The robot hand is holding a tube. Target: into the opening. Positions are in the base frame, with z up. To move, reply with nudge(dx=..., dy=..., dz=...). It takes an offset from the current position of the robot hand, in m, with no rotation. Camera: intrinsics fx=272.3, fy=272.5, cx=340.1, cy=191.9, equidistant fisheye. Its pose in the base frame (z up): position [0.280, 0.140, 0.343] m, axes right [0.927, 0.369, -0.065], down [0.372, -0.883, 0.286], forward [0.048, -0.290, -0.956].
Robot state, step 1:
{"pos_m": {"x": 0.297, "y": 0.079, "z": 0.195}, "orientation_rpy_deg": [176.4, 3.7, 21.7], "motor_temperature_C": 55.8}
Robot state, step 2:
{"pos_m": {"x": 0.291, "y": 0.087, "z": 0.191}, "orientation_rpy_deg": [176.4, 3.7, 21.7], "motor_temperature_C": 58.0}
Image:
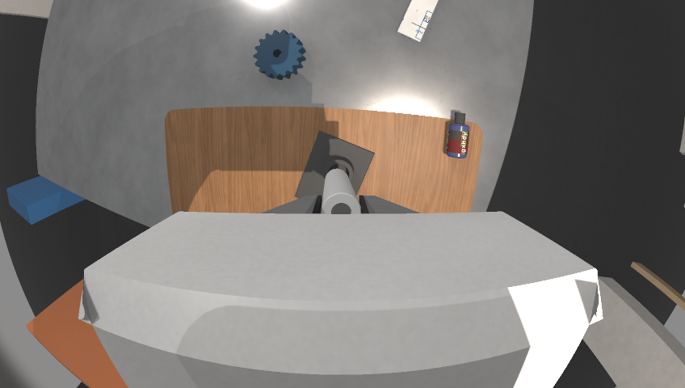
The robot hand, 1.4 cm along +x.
nudge(dx=0.014, dy=0.000, dz=0.000)
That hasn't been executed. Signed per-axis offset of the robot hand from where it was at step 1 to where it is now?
{"x": -0.006, "y": 0.008, "z": -0.004}
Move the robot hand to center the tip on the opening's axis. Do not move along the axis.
nudge(dx=0.000, dy=-0.001, dz=0.000)
